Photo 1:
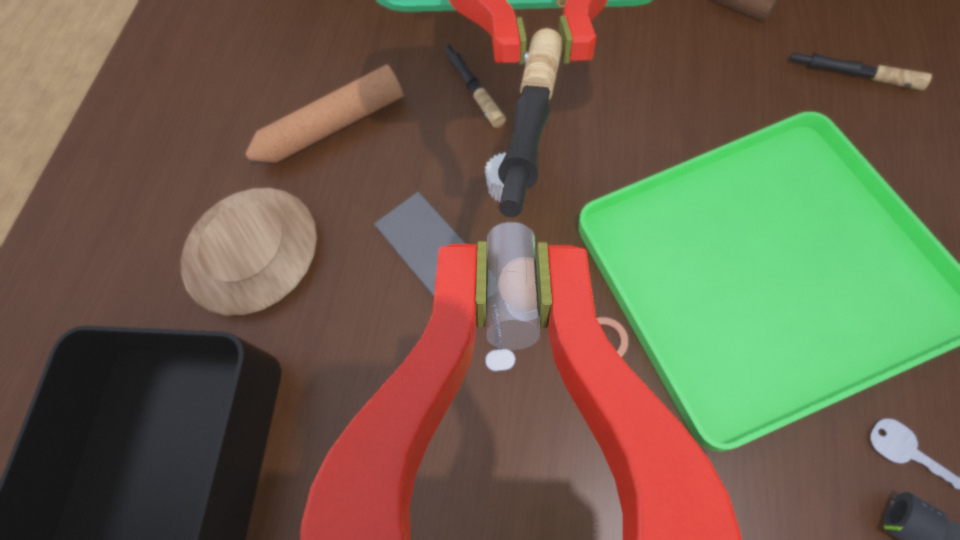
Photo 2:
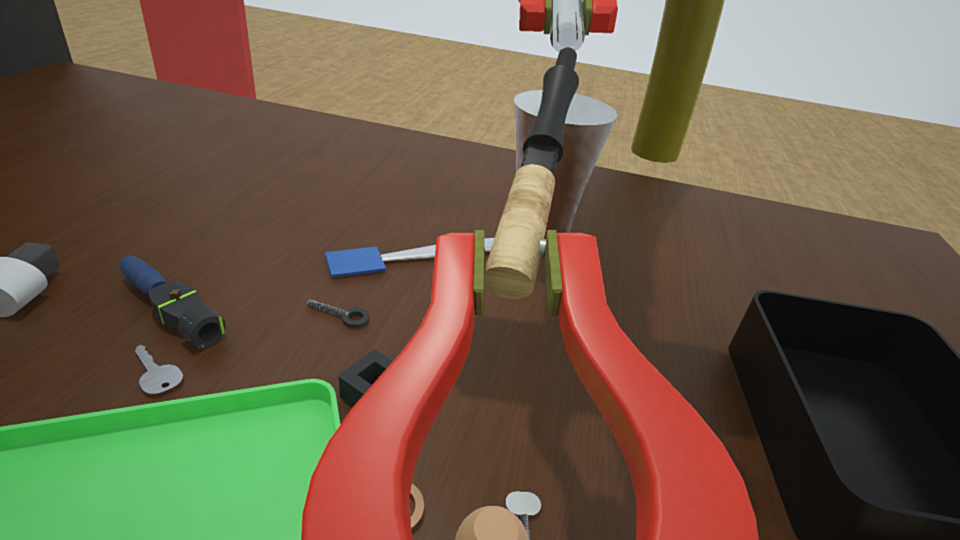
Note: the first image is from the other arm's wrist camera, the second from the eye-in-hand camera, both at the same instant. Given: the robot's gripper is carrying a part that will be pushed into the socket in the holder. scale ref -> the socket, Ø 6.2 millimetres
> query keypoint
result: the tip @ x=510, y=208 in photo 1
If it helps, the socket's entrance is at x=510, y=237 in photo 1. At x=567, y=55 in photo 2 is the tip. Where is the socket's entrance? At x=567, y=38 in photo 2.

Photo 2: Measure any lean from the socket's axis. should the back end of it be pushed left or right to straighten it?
right

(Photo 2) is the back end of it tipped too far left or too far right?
left

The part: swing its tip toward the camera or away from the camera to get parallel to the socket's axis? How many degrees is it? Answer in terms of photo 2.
away, 0.3°

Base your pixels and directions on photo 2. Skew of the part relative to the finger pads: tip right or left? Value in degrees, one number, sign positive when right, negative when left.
13.0

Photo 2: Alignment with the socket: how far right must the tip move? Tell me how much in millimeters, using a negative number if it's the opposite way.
0.1
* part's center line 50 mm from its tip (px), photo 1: x=535, y=95
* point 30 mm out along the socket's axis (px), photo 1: x=508, y=152
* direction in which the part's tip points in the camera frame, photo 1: [-0.18, 0.73, -0.66]
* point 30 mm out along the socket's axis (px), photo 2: x=569, y=97
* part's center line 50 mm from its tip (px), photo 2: x=536, y=173
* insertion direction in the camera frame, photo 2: [0.08, -0.78, 0.62]
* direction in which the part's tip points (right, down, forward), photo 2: [0.24, -0.78, 0.58]
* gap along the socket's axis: 9.3 mm
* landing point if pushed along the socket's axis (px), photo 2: x=567, y=39
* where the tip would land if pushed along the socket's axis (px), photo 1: x=510, y=238

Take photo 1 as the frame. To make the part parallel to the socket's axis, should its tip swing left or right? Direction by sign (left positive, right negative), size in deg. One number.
-9.1

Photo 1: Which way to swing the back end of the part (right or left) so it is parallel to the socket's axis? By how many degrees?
left, 9.1°

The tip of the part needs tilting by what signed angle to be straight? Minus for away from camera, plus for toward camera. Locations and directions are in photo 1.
-2.2°
